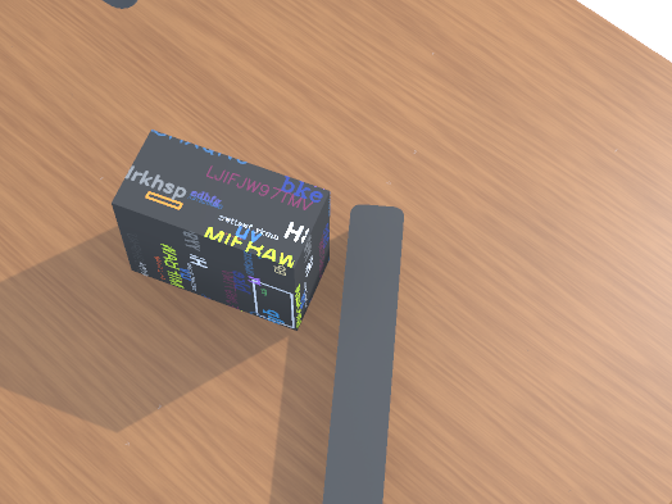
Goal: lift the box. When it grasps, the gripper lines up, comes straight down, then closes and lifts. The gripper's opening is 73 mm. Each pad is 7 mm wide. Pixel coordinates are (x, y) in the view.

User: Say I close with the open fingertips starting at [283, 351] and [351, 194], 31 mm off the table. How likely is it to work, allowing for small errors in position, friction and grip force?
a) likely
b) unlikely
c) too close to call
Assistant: c
